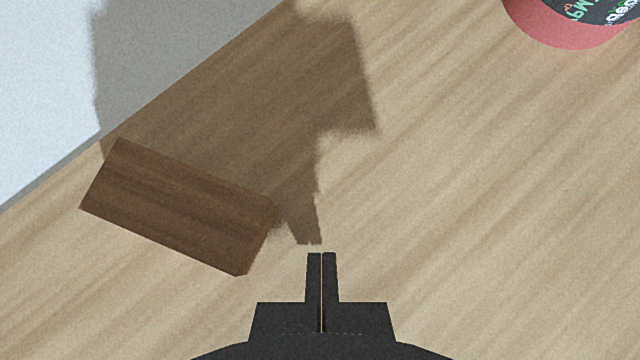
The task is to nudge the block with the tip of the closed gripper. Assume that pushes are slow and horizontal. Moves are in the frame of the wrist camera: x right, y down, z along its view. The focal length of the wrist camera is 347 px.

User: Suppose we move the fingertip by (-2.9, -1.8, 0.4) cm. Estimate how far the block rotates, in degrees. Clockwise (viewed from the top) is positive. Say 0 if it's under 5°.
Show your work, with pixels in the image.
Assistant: The push goes from (321, 265) to (236, 206).
In the image, it goes mostly left.
The center of mass is at (187, 208).
The push's line passes above the center of mass.
Pushing left, above the center of mass, turns it counterclockwise.
Answer: -14
